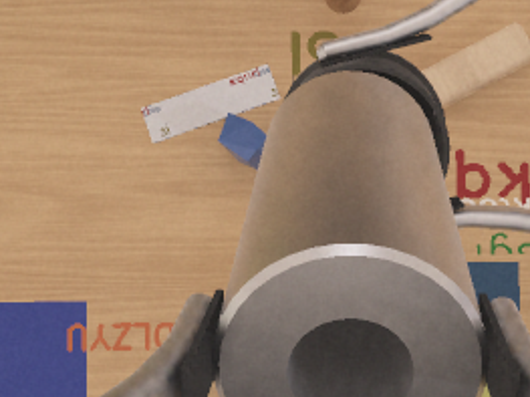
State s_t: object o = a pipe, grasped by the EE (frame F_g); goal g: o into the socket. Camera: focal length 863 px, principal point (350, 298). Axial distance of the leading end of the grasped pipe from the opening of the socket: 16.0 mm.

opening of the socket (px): (362, 154)
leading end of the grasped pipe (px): (349, 155)
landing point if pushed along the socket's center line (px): (350, 142)

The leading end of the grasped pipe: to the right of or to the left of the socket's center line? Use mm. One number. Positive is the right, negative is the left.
-3.0

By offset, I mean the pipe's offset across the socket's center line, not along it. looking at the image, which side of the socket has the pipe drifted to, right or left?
left

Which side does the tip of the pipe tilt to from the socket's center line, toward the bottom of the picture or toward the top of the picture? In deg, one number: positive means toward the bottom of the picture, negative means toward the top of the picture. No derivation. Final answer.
-8

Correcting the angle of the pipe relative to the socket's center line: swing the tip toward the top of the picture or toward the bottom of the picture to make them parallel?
down

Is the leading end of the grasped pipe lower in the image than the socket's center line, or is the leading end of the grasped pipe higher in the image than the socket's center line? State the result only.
higher
